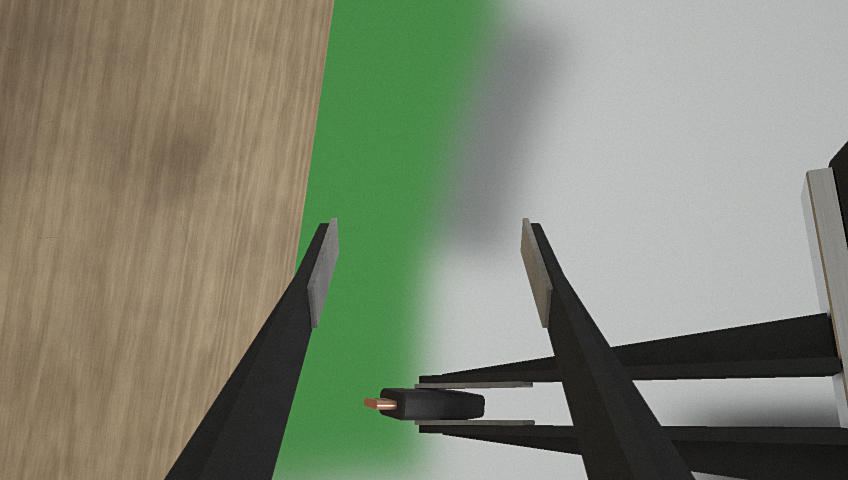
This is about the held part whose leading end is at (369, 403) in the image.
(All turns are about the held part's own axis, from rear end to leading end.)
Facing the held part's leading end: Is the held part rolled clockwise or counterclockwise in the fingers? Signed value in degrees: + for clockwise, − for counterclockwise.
8.0
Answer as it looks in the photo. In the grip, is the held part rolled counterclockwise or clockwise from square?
Clockwise
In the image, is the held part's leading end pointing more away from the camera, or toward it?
Toward
